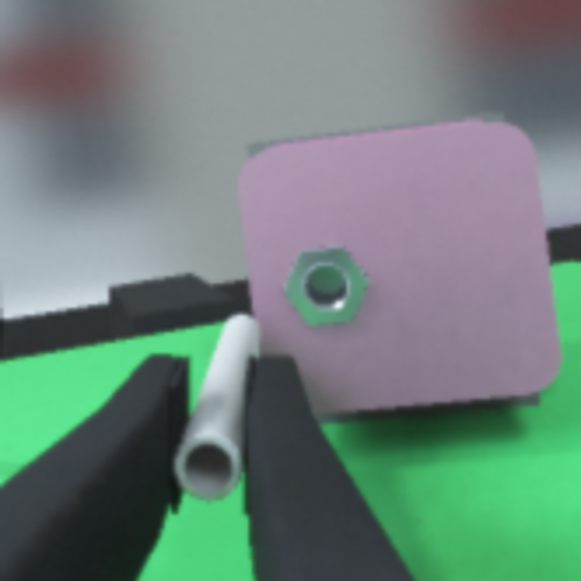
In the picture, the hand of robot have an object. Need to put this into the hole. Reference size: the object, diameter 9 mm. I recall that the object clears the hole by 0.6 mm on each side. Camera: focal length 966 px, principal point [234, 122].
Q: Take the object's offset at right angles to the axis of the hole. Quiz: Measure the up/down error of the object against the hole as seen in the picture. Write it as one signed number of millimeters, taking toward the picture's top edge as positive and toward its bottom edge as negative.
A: -11.5 mm
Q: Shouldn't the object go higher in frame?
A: Yes
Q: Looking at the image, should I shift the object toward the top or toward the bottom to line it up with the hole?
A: Shift it toward the top of the image.
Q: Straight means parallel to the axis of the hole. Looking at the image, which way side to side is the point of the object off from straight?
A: Left
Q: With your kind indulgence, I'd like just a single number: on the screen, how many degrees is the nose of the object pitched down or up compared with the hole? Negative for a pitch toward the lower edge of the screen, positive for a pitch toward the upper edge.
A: -3.2°
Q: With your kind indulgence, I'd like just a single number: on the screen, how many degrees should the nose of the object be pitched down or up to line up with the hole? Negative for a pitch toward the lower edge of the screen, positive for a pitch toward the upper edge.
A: +3.2°
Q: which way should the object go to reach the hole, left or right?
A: right
